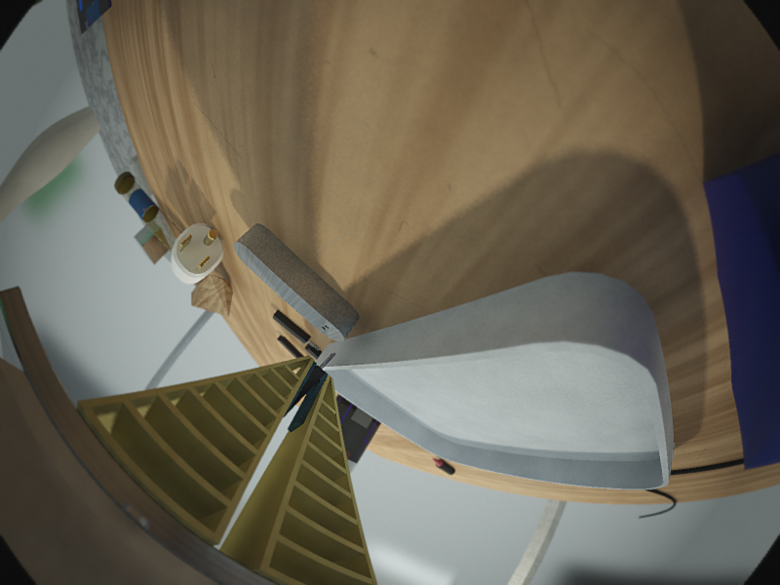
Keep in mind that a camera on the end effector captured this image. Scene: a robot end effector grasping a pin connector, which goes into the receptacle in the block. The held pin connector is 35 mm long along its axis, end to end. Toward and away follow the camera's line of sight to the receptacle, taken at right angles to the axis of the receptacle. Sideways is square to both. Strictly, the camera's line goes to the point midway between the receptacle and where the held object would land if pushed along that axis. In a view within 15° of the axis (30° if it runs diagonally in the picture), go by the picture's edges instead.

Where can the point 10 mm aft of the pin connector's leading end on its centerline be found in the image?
(318, 370)
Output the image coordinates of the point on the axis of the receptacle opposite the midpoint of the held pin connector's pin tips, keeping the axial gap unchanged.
(322, 331)
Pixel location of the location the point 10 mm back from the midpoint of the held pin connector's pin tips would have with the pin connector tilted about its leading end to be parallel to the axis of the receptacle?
(321, 372)
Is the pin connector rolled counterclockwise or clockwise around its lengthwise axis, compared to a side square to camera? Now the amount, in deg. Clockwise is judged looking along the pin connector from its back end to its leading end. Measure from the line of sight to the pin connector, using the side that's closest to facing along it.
Unclear from this view: probably between 29° clockwise and 15° counterclockwise. A closer look or another angle would help.
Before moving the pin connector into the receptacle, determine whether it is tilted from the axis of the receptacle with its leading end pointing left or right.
Right
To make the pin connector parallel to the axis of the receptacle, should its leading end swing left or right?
Left
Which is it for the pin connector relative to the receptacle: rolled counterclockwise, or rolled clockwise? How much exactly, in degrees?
Can't tell exactly from this view: somewhere between 9° clockwise and 34° counterclockwise. I'd look again from closer, or from another side.
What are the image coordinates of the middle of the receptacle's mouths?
(325, 327)
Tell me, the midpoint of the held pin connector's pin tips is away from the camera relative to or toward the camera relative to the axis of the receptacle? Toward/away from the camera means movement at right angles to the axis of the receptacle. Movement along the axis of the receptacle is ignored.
Away
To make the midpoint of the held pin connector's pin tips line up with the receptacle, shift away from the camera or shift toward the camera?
Toward
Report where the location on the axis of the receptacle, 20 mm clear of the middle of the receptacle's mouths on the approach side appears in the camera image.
(294, 370)
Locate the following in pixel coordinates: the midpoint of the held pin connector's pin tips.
(334, 353)
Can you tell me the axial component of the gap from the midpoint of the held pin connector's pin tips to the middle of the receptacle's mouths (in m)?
0.0019
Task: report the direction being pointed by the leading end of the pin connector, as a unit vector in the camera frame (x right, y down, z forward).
[0.59, -0.63, 0.50]
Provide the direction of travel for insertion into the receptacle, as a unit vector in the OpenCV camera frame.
[0.47, -0.71, 0.52]
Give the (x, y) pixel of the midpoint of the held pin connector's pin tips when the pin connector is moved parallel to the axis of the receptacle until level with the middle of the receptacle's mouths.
(336, 350)
